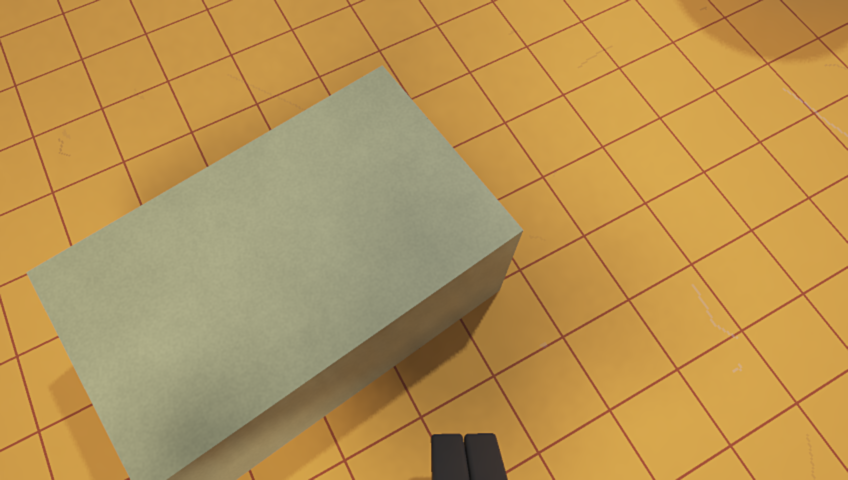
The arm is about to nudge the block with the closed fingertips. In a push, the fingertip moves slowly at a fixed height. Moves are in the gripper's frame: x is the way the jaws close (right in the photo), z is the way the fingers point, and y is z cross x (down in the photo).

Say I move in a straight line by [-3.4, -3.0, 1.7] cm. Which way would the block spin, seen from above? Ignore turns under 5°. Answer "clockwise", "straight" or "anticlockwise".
straight

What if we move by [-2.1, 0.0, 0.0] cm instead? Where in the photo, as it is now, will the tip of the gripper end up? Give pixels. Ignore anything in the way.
[379, 449]

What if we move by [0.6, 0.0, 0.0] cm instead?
[487, 447]
